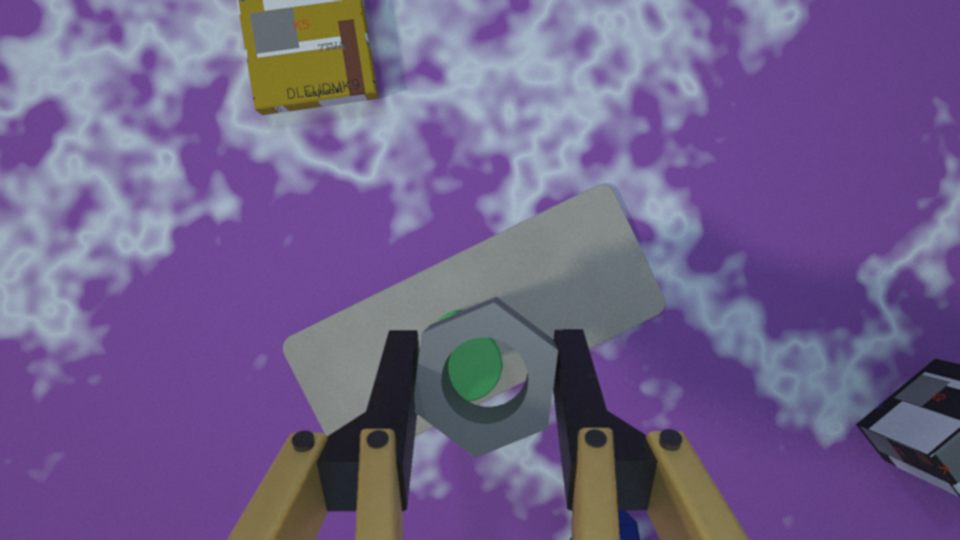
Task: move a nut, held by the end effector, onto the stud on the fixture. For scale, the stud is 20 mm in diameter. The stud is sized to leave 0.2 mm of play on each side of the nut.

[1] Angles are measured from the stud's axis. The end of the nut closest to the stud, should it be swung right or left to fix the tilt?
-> It should be swung left.
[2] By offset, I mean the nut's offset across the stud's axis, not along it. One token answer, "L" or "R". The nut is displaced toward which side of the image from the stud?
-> R
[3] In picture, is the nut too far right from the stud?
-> Yes
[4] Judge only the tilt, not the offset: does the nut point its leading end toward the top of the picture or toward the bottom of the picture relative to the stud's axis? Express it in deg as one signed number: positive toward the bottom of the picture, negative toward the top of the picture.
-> -0.7
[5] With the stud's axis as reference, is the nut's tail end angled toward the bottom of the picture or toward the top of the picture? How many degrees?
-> 0.7 deg down
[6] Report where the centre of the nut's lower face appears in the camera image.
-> (487, 367)
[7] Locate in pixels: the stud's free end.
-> (465, 365)
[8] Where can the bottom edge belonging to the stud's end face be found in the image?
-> (465, 400)
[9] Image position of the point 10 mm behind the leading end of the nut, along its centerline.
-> (486, 374)
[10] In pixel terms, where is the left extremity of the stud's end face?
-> (430, 366)
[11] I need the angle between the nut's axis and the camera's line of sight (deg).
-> 10.8
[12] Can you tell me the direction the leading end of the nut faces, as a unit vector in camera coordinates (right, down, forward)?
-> [0.06, -0.04, 1.00]
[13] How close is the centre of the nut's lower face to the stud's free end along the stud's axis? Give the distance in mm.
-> Unclear when looking along the axis: about 0 to 5 mm. A side view would help.
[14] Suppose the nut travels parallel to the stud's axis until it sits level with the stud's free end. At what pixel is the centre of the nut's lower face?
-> (487, 366)
